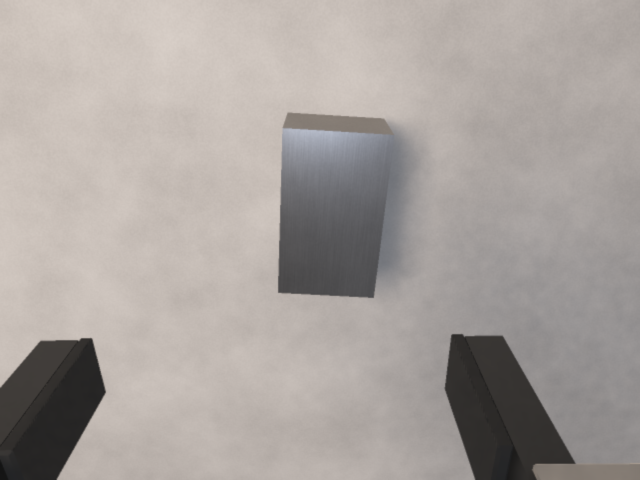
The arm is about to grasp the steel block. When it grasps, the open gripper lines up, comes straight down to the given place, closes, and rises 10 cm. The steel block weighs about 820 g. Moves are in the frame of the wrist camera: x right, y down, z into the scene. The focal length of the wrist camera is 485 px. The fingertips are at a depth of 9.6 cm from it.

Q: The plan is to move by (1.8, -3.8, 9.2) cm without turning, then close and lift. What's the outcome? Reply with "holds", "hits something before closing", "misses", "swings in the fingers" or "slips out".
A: misses
